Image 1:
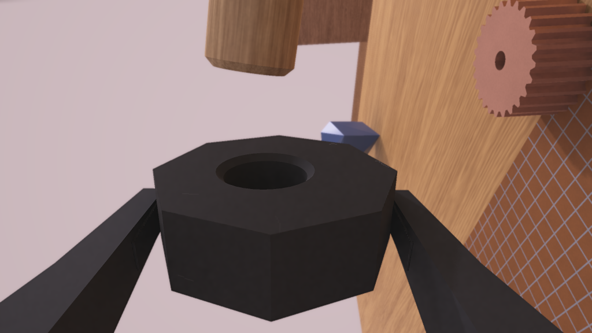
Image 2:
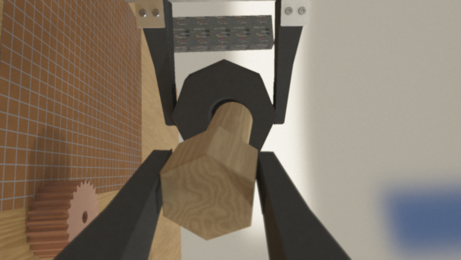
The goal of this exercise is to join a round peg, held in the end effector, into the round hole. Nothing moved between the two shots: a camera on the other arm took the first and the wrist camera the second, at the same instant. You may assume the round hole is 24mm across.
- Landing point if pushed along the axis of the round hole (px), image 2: (233, 105)
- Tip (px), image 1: (249, 70)
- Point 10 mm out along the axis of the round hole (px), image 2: (228, 122)
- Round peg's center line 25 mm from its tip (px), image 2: (227, 138)
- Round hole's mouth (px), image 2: (228, 117)

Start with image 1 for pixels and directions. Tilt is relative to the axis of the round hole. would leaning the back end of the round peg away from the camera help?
no

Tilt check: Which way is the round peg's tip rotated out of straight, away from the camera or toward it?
The tip is rotated 4° toward the camera.

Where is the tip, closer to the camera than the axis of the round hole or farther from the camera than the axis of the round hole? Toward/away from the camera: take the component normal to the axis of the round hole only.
Closer

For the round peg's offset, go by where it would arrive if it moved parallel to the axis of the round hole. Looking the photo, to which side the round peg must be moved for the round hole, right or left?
Right

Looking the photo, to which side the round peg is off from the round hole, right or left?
Left
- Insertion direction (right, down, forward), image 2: [0.00, -0.33, 0.94]
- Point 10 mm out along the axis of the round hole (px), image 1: (265, 135)
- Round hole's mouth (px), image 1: (265, 169)

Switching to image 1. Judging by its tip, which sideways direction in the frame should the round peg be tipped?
Right

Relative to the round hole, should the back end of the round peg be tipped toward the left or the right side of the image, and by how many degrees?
Toward the left side, 8 degrees
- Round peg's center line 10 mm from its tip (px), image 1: (253, 26)
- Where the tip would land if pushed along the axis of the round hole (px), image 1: (252, 180)
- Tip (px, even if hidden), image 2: (233, 118)

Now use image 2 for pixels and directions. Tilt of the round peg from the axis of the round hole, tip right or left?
Right

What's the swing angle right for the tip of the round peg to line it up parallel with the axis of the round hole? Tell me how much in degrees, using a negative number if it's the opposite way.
-7
